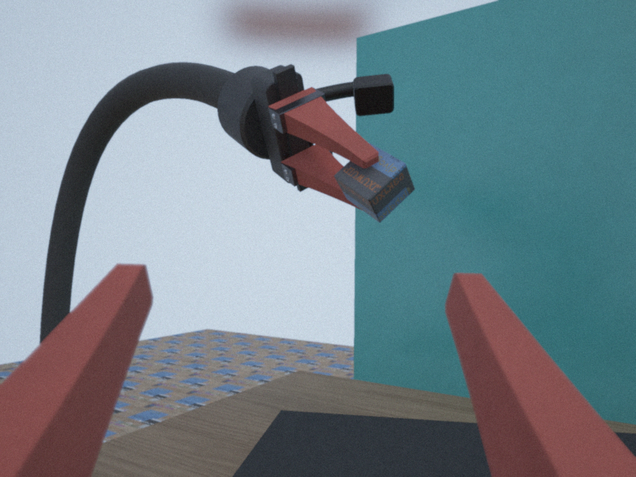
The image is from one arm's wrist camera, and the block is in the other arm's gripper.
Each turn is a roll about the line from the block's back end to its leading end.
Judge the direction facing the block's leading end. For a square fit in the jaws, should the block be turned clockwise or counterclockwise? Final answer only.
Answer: clockwise
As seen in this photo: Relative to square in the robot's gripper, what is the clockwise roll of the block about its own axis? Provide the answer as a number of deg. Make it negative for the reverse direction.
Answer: -18
